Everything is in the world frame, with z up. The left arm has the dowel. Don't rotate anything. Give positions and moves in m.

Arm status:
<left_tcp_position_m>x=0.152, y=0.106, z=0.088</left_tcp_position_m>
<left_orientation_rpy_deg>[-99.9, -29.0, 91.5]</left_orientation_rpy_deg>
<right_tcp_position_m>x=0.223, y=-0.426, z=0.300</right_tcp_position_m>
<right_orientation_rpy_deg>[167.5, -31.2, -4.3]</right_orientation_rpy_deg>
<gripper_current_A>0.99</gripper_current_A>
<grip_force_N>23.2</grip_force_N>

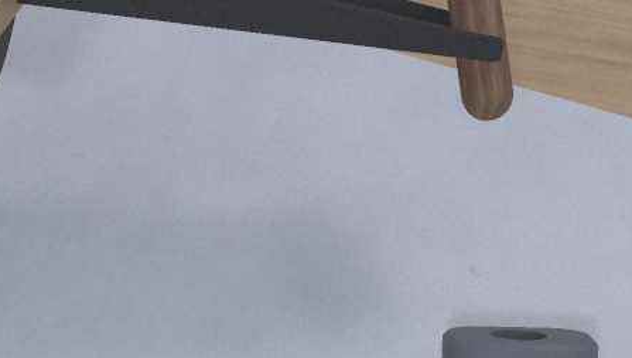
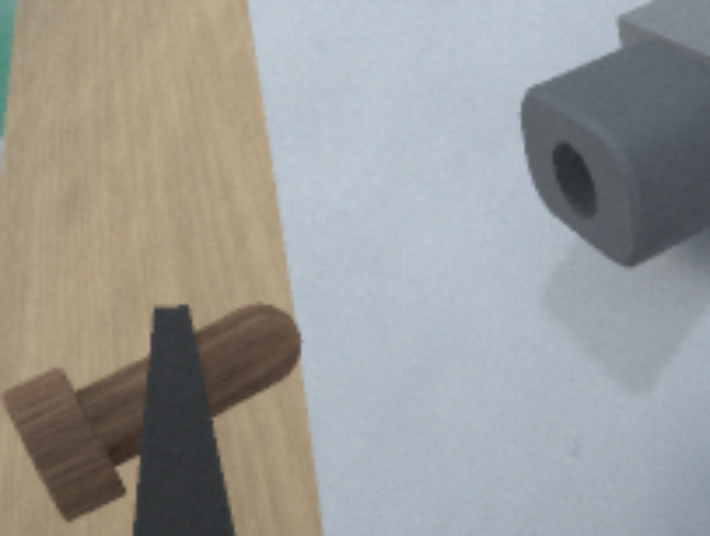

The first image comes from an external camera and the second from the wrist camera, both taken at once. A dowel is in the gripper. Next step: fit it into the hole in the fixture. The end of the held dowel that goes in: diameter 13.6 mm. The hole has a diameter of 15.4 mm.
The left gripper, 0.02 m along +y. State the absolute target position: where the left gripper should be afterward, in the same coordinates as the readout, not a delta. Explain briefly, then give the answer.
Now at x=0.152, y=0.106, z=0.088
Move by x=0.000, y=0.020, z=0.000
x: 0.152 + 0.000 = 0.152
y: 0.106 + 0.020 = 0.126
z: 0.088 + 0.000 = 0.088
=> x=0.152, y=0.126, z=0.088
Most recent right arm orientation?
[167.5, -31.2, -4.3]
